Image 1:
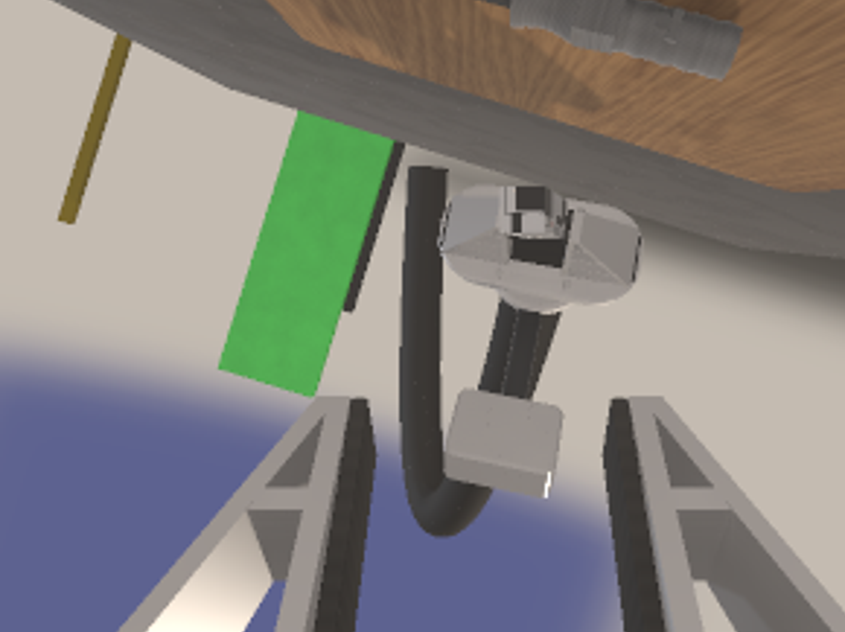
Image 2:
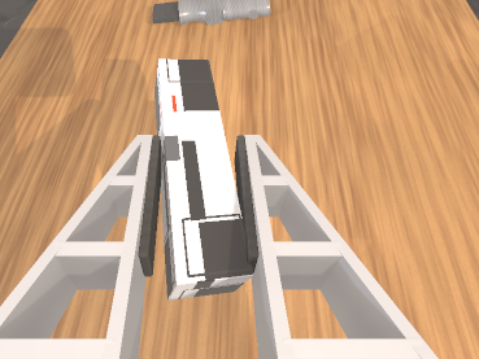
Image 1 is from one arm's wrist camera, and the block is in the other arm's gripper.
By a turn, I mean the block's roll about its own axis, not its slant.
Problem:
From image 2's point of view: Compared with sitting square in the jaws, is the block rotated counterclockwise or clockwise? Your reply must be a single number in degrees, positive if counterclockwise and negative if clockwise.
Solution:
-10
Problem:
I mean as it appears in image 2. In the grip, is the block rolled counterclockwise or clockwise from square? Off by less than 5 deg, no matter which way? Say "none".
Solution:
Clockwise
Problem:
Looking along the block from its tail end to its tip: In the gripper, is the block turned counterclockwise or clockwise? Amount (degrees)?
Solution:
Clockwise, 10 deg
